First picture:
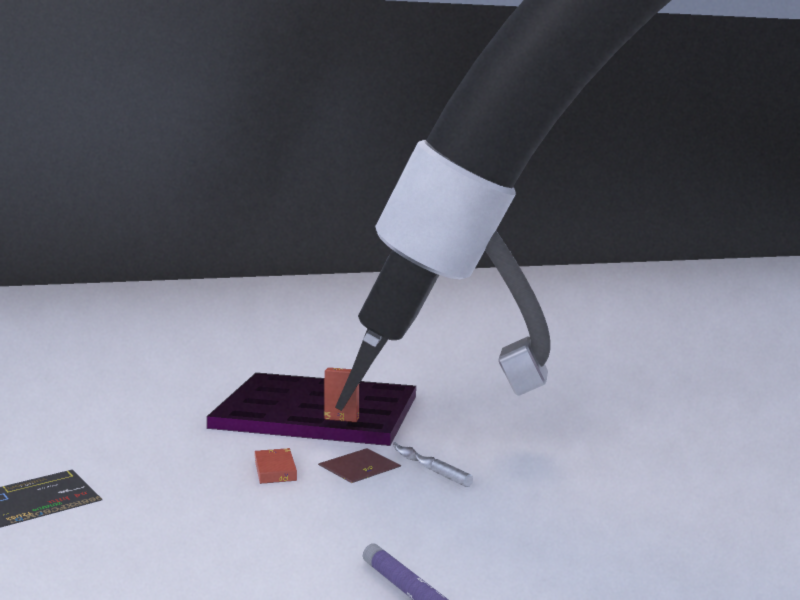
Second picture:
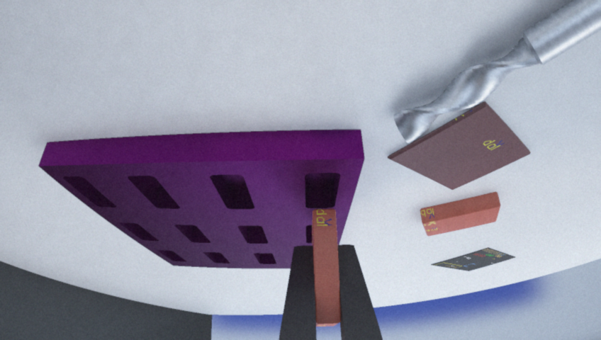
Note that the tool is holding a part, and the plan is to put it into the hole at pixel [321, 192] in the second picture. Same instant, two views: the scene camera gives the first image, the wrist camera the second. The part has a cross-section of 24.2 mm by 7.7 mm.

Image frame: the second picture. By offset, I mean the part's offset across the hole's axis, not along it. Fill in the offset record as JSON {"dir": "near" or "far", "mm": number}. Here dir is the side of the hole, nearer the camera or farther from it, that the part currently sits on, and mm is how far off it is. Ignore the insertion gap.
{"dir": "far", "mm": 17.4}
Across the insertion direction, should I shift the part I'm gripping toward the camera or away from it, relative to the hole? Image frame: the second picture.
I should shift it toward the camera.
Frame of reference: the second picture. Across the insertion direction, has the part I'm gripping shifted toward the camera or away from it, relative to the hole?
It has shifted away from the camera.
